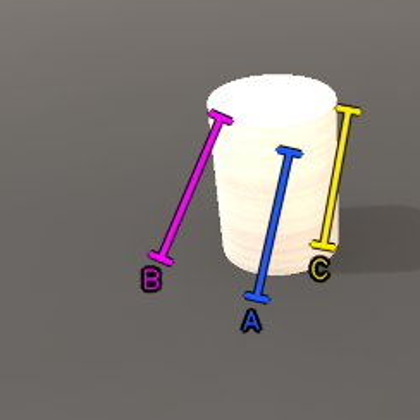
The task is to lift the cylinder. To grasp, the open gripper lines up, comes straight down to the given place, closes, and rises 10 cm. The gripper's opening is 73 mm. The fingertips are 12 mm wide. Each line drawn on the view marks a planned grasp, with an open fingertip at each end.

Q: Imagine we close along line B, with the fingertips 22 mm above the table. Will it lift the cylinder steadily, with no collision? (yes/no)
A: no
